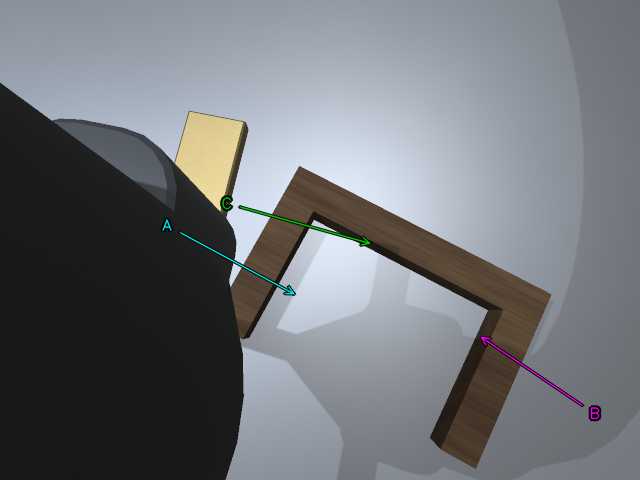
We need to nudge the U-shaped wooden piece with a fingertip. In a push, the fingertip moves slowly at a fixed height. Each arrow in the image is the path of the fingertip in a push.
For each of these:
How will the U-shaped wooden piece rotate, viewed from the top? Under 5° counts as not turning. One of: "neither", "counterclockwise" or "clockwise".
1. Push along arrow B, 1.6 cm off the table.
neither
